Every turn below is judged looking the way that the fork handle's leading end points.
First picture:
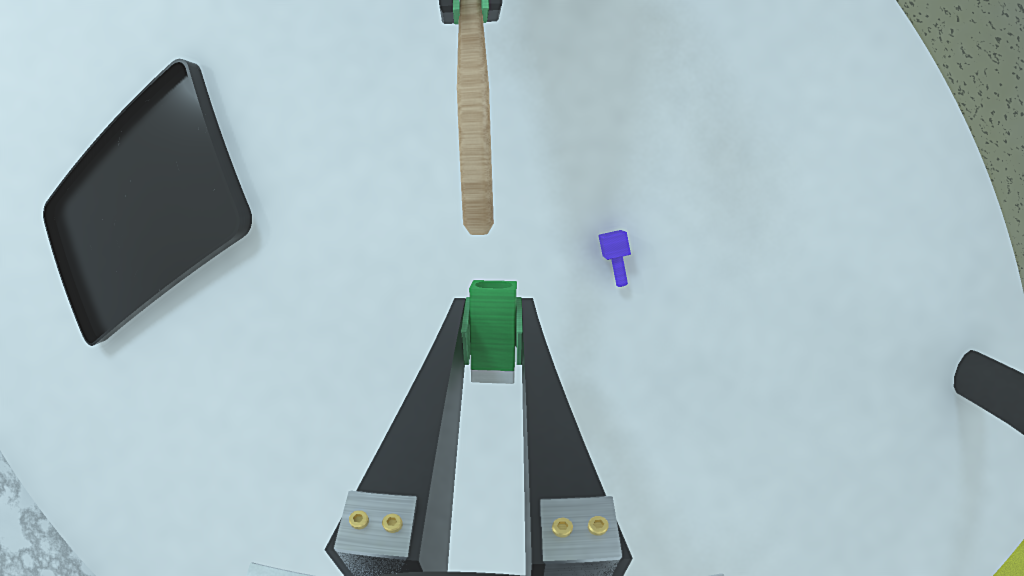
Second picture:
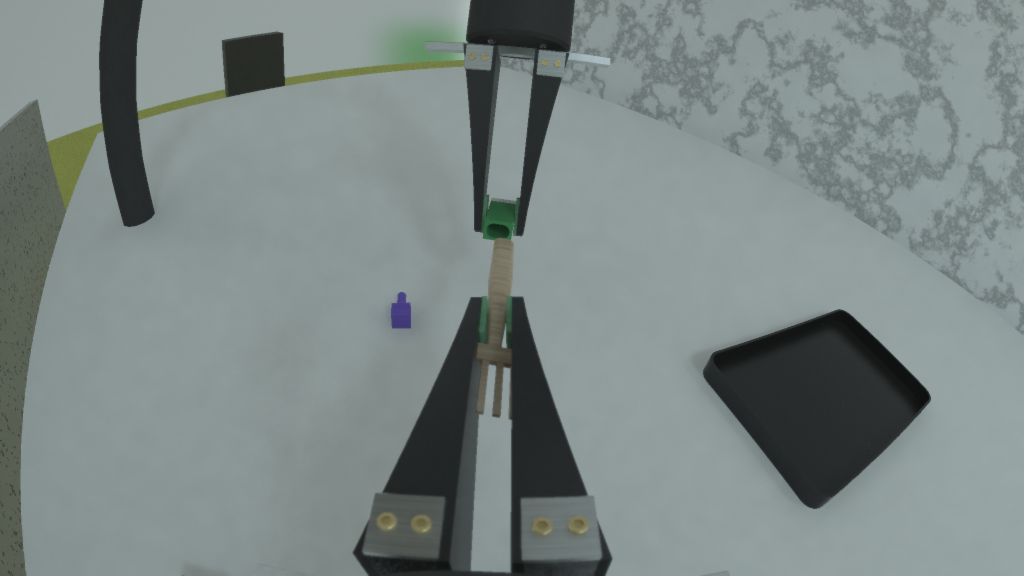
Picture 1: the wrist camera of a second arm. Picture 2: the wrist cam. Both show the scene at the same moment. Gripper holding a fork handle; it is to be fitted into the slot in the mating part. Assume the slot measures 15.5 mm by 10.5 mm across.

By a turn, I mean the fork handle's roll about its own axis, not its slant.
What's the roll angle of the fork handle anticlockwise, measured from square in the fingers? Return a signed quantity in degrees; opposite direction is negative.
-13
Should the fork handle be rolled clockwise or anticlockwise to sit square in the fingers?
Anticlockwise
